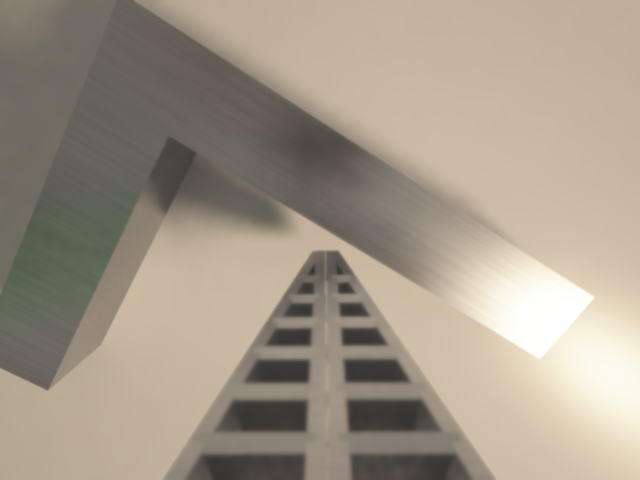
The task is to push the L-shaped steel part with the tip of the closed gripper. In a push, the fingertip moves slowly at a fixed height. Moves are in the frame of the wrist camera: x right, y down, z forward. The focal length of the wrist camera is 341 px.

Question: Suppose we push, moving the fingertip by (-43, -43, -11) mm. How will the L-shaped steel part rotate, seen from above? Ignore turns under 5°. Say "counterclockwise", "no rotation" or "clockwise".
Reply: no rotation

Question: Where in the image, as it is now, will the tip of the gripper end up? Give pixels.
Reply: (171, 113)

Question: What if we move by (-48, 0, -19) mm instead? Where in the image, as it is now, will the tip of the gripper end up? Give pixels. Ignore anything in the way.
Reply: (138, 268)

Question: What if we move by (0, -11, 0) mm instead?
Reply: (325, 226)

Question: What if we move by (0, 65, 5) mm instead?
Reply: (325, 461)
